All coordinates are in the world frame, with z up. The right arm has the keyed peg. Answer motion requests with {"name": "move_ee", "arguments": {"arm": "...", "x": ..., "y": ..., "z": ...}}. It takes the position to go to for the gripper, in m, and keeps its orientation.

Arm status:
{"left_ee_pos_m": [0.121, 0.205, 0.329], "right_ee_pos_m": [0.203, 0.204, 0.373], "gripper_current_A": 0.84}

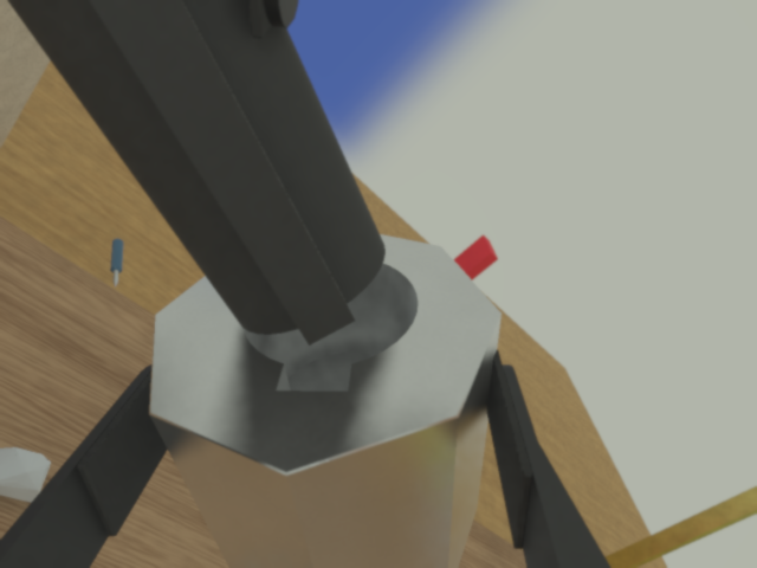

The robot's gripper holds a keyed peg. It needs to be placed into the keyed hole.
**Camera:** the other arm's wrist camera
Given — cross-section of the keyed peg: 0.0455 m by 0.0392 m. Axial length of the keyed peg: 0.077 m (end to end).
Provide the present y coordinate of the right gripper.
0.204
